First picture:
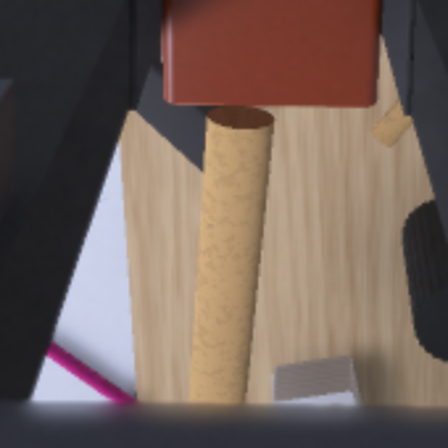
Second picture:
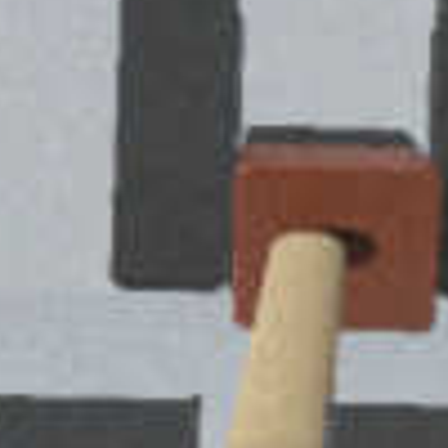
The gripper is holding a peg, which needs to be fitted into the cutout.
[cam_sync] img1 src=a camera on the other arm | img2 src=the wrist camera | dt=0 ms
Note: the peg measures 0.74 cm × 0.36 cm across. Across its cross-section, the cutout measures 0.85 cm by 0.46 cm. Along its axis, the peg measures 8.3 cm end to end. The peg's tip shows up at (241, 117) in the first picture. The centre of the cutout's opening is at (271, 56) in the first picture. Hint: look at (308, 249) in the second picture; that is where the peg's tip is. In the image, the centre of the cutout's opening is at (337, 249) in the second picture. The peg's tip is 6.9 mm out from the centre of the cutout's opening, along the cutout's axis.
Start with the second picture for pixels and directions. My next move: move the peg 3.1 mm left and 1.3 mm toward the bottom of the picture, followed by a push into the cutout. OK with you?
Not yet. That move goes the wrong way. Swing the peg's tail end 4 degrees right and 6 degrees toward the top of the picture, pivoting on its tip. Shift the peg 3.1 mm right and 1.3 mm toward the bottom of the picture. Then slide it straight in.
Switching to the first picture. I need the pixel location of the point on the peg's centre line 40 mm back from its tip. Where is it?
(220, 361)
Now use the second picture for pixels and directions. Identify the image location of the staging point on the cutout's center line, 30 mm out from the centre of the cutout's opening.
(350, 312)
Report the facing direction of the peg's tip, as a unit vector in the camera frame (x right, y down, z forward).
[0.01, -0.24, 0.97]
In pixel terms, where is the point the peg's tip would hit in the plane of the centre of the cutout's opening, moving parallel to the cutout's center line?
(307, 237)
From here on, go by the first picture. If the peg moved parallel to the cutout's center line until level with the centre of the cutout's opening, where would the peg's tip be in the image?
(241, 62)
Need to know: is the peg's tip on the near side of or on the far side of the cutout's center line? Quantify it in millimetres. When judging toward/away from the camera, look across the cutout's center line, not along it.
Near side, 1.1 mm
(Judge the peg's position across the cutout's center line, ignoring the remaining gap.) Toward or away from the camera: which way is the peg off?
Toward the camera
